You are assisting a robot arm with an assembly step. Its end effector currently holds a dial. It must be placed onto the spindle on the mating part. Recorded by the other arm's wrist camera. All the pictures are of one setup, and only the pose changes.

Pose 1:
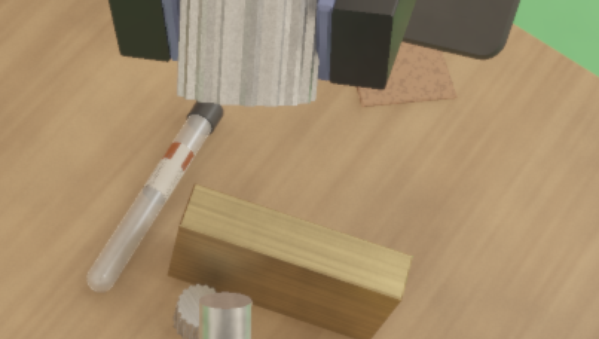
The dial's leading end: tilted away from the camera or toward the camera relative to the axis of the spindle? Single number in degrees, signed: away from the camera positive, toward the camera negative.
1

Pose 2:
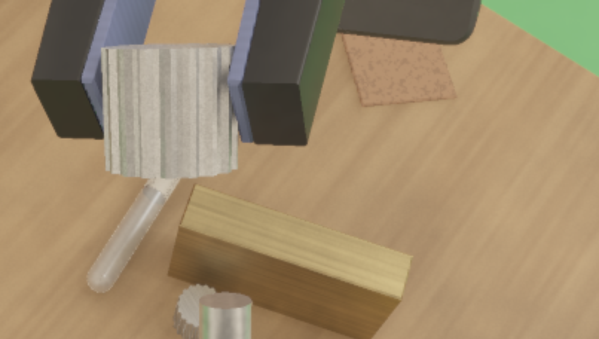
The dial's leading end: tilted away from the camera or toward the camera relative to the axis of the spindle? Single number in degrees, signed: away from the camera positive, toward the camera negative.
-2

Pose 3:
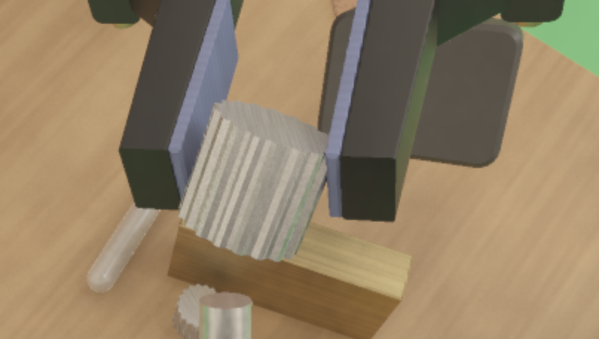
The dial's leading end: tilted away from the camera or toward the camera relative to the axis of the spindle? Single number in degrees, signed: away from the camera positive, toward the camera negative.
7

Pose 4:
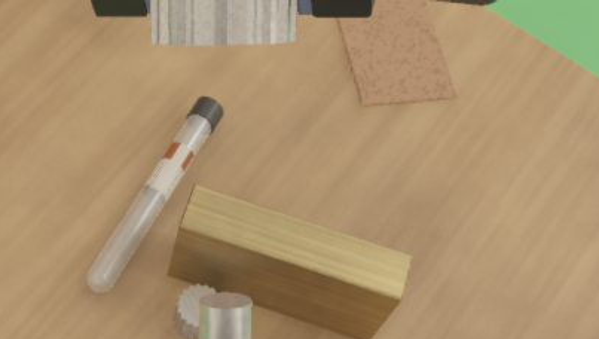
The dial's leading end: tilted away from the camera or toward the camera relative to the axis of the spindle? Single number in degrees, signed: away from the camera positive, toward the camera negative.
-2

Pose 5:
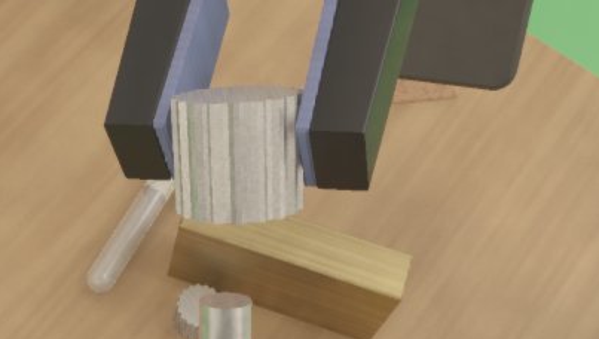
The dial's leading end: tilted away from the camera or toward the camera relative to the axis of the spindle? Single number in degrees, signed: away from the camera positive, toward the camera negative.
1

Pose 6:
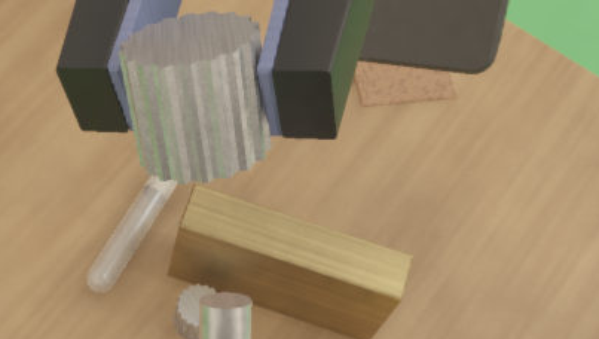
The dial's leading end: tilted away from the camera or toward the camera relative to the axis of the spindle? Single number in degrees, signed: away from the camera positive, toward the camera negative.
17

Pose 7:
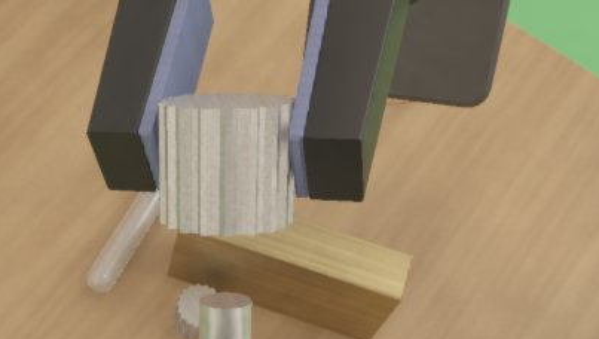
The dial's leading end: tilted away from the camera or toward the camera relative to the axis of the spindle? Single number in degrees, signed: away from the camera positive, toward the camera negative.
0

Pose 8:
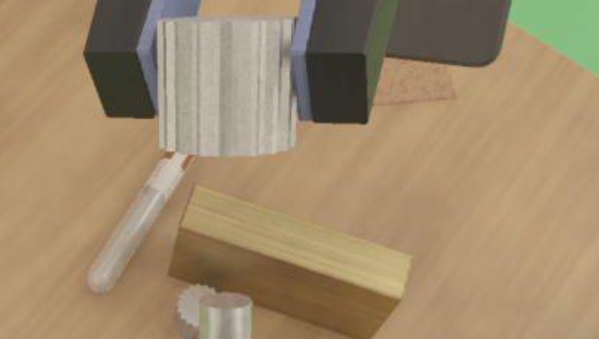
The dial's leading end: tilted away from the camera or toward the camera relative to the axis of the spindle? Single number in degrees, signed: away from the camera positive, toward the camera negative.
0
